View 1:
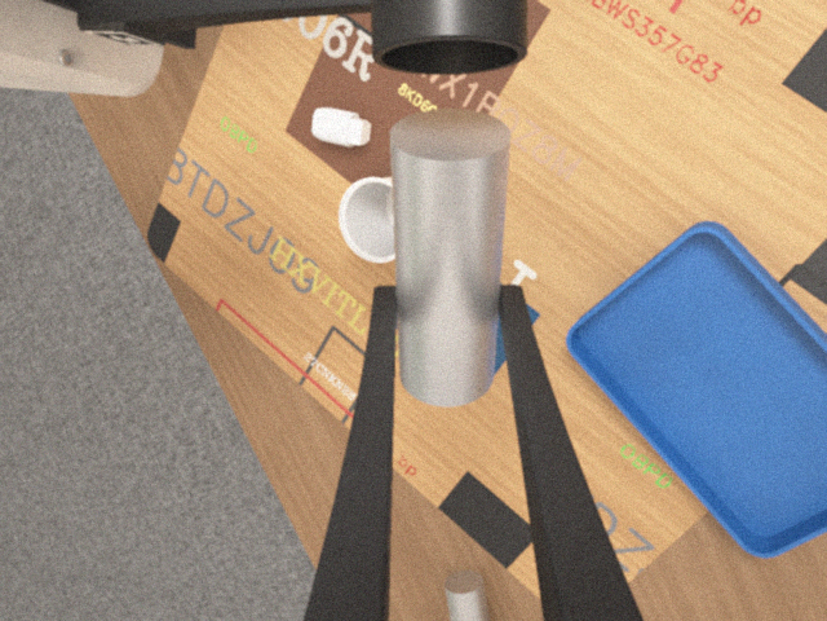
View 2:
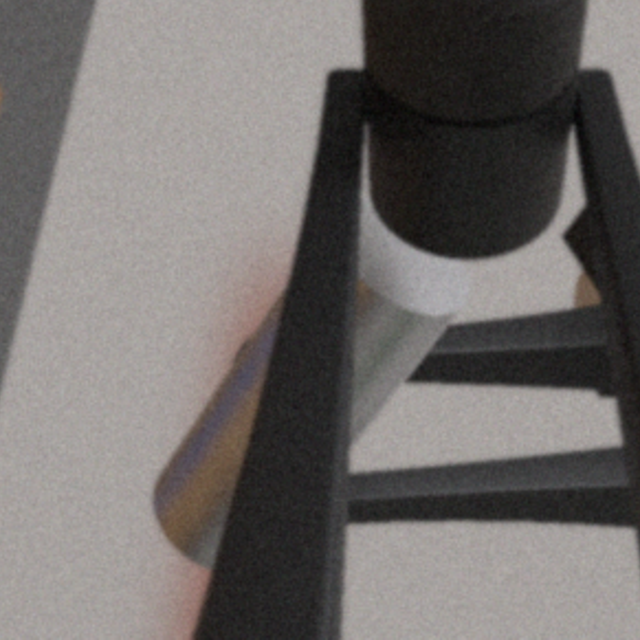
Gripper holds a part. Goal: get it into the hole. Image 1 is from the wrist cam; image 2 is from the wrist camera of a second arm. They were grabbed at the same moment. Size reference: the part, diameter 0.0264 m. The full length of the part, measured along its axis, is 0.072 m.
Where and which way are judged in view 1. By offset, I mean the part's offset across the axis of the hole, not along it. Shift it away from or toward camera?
Toward

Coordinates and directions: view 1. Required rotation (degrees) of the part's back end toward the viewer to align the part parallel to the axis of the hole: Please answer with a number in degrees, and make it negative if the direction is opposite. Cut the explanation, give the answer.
+32.8

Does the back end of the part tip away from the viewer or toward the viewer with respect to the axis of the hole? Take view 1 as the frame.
away

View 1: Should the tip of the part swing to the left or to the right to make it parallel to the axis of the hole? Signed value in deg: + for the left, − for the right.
+1.2
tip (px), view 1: [450, 133]
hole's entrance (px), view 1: [449, 58]
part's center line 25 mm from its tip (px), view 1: [448, 230]
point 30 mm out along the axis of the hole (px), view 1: [450, 209]
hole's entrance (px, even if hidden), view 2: [465, 184]
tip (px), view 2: [401, 254]
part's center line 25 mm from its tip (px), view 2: [331, 353]
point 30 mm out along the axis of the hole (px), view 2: [460, 295]
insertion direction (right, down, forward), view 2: [0.00, -0.70, -0.71]
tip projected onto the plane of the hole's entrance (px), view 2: [400, 203]
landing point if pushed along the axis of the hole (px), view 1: [449, 70]

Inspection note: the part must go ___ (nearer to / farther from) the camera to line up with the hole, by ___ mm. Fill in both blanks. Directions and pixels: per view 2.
Farther from, 4 mm

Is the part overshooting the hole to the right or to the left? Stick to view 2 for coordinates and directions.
left
